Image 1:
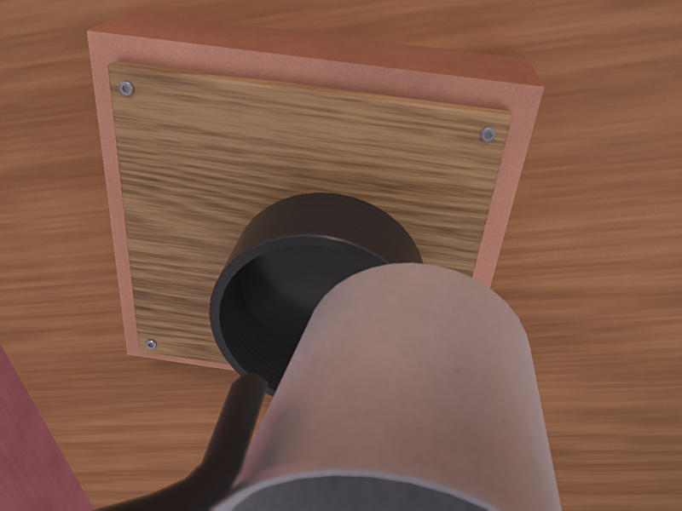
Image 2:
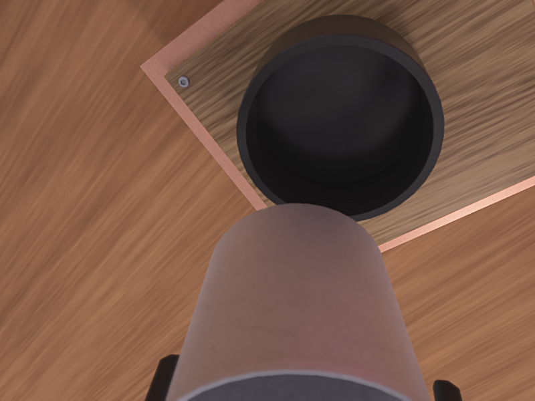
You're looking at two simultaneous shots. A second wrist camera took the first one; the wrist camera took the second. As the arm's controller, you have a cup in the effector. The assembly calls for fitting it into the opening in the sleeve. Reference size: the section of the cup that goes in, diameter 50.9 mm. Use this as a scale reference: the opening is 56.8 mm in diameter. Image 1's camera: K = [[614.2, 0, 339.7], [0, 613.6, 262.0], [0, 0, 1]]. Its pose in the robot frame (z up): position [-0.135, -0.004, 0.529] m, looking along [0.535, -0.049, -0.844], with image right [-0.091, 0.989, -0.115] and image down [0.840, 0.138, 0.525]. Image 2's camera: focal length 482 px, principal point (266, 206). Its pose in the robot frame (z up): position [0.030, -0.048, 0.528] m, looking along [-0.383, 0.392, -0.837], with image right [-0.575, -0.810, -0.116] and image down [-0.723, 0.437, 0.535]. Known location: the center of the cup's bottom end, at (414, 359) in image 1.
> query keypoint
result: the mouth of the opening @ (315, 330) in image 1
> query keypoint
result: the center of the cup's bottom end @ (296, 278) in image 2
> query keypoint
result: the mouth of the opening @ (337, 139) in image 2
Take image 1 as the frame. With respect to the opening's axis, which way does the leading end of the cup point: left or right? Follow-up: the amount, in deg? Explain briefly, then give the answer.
Leading end at (414, 359)
30 mm back along its center line: (400, 461)
If it were straight, that would be at (412, 465)
The difference has a component of 11.9 px left
At about 5.4 px/mm, that's 11.9 / 5.4 = 2.2 mm
Its rear end leans asin(2.2 / 30) = 4° that way, so its leading end points right
Answer: Right, 4°

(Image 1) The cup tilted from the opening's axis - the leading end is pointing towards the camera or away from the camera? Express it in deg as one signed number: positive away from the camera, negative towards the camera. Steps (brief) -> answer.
Leading end at (414, 359)
30 mm back along its center line: (400, 461)
If it were straight, that would be at (412, 465)
The difference has a component of 1.5 px towards the camera
At about 3.65 px/mm, that's 1.5 / 3.65 = 0.4 mm
Its rear end leans asin(0.4 / 30) = 1° that way, so its leading end points away from the camera
Answer: 1

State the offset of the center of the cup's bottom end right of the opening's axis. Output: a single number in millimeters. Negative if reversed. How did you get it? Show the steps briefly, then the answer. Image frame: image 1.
Leading end at (414, 359), opening at (315, 330)
Gap along the axis ≈ 29.6 mm
Pushed straight in, it lands at (415, 286)
Its miss has a component of 93.1 px right
Scale that way ≈ 3.6 px/mm
Offset = 93.1 / 3.6 = 25.9 mm
Answer: 25.9

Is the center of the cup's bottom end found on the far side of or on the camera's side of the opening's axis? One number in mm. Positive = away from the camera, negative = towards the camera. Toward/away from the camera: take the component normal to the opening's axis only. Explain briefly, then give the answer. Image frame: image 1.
Image 1: leading end at (414, 359), opening at (315, 330)
Image 2: leading end at (296, 278), opening at (337, 139)
Let g be the gap along the axis, d the offset away from image 1's camera, and s the offset to the right in image 1
s ≈ 25.8 mm
In image 1 it looks 1.2 mm out along the axis: 0.63 g + 0.77 d - 0.09 s = 1.2
In image 2 it looks 39.6 mm out along the axis: 0.42 g - 0.79 d + 0.46 s = 39.6
Solving: g = 29.4 mm, d = -19.5 mm
Answer: -19.5
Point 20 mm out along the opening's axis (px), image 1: (304, 377)
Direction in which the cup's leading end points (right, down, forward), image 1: [0.19, -0.50, 0.84]
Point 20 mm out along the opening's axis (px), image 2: (337, 170)
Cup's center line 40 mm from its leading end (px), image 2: (296, 394)
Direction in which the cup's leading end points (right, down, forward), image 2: [0.05, -0.51, 0.86]
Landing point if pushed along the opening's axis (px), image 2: (301, 221)
